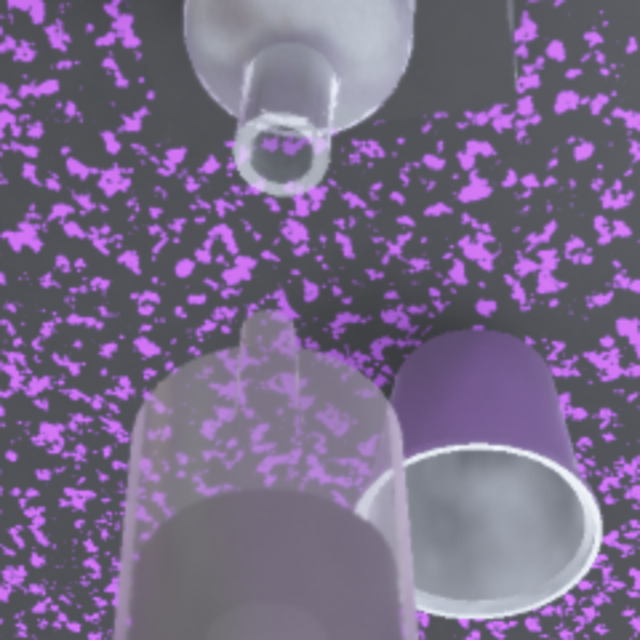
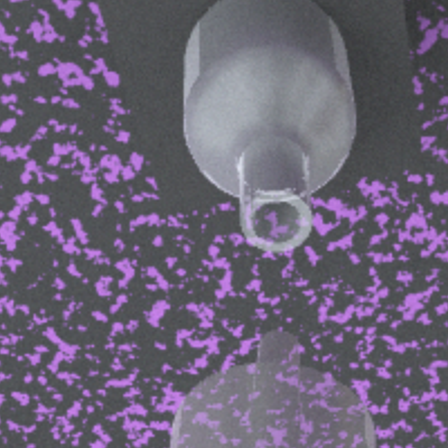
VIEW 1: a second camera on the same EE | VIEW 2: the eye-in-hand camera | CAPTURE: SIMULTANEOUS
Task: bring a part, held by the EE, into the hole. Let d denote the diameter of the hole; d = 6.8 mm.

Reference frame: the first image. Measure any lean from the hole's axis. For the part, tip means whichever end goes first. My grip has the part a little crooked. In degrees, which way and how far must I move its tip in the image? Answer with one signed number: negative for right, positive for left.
-4.3°
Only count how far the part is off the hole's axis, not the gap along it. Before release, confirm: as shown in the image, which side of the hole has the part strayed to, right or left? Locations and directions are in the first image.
Right
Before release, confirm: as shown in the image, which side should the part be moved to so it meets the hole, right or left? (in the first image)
Left
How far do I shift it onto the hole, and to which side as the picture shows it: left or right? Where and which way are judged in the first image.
0.9 mm to the left
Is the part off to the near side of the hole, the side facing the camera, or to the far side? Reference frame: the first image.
far
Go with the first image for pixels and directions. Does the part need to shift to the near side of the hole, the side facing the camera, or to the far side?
near
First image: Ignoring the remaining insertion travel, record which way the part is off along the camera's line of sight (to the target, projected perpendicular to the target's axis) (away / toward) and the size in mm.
Away, 0.9 mm
